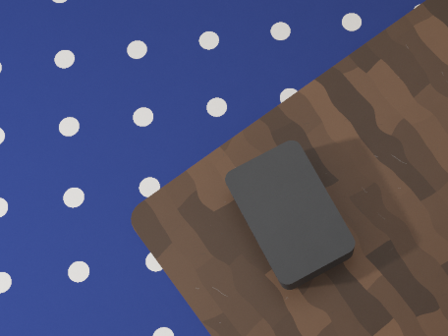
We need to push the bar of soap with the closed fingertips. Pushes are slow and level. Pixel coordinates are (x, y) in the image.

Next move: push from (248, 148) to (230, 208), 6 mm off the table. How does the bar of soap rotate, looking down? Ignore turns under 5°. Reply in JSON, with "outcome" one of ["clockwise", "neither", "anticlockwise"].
{"outcome": "anticlockwise"}
